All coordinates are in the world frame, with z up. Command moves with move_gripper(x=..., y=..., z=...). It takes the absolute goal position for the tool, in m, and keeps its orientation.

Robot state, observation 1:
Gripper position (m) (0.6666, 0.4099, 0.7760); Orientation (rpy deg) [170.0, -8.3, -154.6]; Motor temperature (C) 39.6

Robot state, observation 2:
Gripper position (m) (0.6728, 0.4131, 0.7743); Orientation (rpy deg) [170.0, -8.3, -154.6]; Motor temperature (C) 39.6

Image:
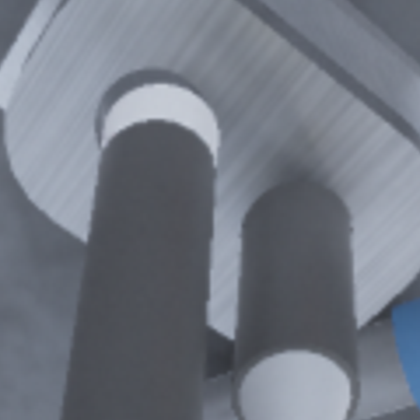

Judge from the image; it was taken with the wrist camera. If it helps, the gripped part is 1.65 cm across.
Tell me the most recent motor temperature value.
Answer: 39.6 C
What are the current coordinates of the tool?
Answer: (0.6728, 0.4131, 0.7743)
